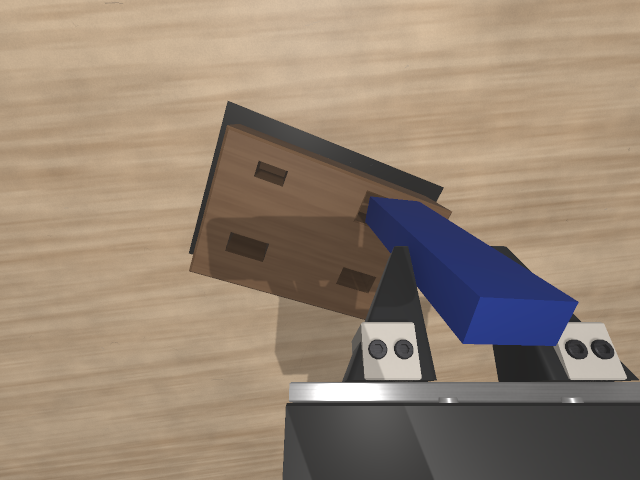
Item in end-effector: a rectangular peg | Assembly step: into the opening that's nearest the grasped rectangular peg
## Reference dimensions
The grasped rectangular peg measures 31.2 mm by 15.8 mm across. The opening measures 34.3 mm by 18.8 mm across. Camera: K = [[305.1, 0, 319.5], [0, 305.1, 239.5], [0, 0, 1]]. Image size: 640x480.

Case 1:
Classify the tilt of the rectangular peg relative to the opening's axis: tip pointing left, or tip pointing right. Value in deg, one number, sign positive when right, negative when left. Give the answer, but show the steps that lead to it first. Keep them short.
Tip at x=392, y=211
50 mm back along its center line: x=428, y=243
If it were straight, that would be at x=425, y=242
The difference has a component of 3.8 px right
At about 2.11 px/mm, that's 3.8 / 2.11 = 1.8 mm
Its rear end leans asin(1.8 / 50) = 2° that way, so its tip points left
Answer: -2
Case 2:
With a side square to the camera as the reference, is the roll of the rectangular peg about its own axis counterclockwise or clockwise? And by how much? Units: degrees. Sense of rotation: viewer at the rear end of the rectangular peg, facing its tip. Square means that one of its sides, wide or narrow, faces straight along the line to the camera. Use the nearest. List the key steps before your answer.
Across its tip, its midline runs from x=389, y=223 to x=394, y=198
Square to the camera, that would run from x=383, y=221 to x=401, y=201
So it's rolled about 33° counterclockwise
Answer: 33° counterclockwise
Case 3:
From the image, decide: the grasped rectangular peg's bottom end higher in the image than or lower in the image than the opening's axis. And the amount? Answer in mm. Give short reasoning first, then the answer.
Tip at x=392, y=211, opening at x=386, y=215
Gap along the axis ≈ 0.8 mm
Pushed straight in, it lands at x=391, y=211
Its miss has a component of 4.6 px up in the image
Scale that way ≈ 1.57 px/mm
Offset = 4.6 / 1.57 = 2.9 mm
Answer: 2.9 mm higher
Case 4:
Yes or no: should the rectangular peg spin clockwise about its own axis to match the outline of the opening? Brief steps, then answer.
Across its tip, its midline runs from x=389, y=223 to x=394, y=198
Matched to the opening, that would run from x=386, y=223 to x=397, y=199
So it's rolled about 14° counterclockwise
Answer: Yes
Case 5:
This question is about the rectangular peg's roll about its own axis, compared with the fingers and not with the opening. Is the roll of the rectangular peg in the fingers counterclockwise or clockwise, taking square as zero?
Clockwise
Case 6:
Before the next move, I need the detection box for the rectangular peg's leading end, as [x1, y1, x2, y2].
[365, 196, 419, 225]
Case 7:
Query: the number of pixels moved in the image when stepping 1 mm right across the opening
1.6
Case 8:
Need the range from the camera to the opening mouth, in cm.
19.3 cm
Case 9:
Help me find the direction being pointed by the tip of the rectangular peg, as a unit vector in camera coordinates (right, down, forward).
[-0.12, -0.38, 0.92]
